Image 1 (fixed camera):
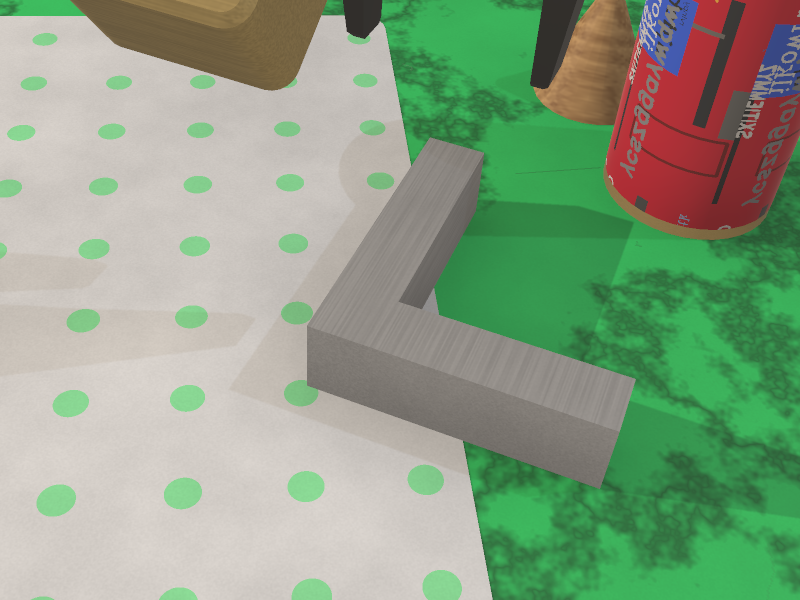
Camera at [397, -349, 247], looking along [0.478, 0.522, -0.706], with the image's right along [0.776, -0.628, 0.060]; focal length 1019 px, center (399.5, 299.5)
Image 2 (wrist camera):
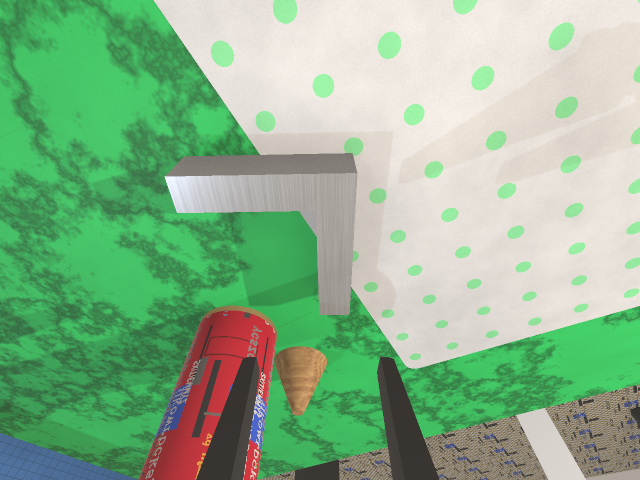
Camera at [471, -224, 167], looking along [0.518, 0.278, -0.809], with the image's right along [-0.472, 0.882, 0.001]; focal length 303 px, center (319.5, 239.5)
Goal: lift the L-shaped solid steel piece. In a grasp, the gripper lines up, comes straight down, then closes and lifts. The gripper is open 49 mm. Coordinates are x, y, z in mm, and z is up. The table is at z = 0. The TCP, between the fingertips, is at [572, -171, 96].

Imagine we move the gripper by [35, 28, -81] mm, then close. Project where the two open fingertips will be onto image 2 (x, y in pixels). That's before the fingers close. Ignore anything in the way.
[296, 293] and [365, 293]

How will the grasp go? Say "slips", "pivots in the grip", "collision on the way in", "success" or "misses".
pivots in the grip
